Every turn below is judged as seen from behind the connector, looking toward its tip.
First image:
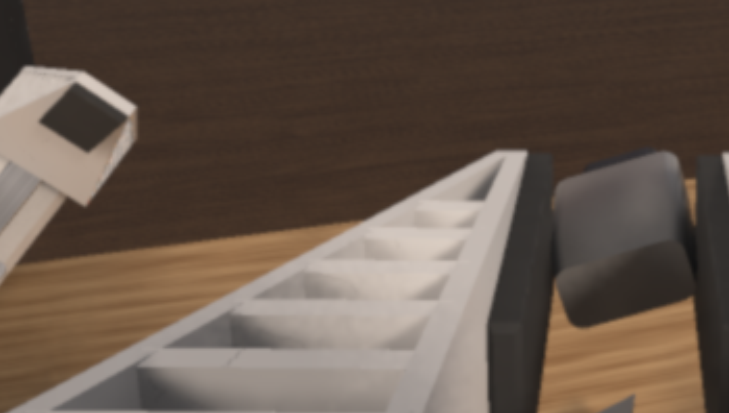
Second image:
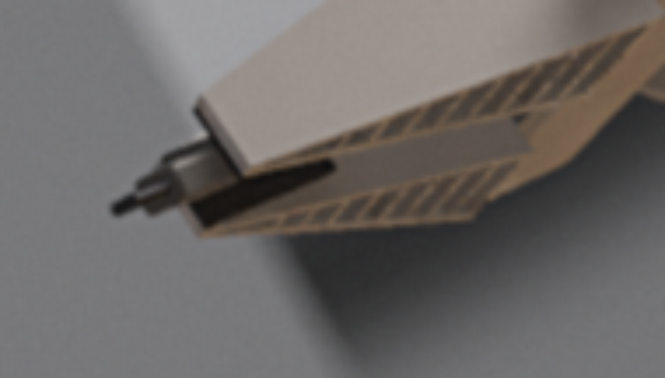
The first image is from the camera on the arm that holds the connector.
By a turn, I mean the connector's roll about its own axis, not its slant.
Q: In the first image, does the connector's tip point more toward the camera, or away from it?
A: Away

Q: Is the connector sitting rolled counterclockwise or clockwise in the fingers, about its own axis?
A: Counterclockwise
